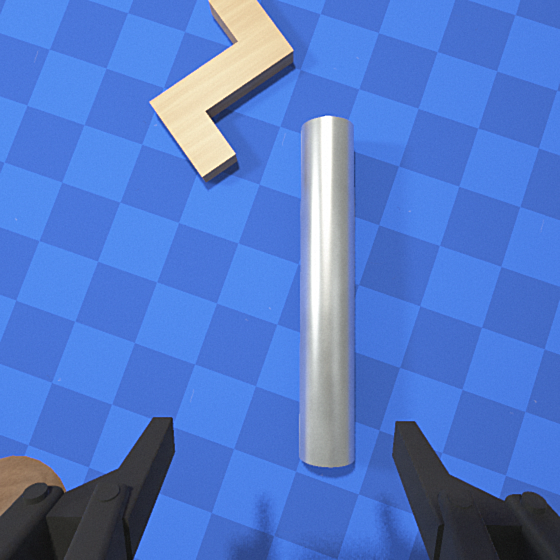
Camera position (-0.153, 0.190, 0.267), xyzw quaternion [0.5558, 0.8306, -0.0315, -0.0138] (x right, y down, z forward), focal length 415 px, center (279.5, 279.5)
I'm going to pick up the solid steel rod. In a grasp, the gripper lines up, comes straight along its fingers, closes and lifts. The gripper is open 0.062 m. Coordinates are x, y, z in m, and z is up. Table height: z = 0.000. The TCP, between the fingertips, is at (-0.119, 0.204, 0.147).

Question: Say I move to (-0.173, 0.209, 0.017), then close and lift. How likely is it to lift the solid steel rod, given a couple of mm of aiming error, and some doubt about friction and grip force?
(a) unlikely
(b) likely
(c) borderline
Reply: c

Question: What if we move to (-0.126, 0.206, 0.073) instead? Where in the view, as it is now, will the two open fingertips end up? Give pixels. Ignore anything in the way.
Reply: (227, 374) and (362, 376)

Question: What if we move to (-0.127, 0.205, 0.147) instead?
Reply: (188, 411) and (407, 414)

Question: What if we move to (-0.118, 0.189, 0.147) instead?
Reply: (126, 419) and (344, 423)

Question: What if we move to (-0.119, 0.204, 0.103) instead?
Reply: (204, 400) and (364, 403)

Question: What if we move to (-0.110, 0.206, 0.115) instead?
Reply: (193, 432) and (367, 435)

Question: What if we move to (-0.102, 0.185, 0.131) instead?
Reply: (114, 447) and (308, 451)

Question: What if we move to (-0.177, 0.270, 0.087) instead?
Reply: (406, 326) and (552, 328)

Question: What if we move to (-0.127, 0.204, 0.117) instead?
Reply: (205, 387) and (380, 390)
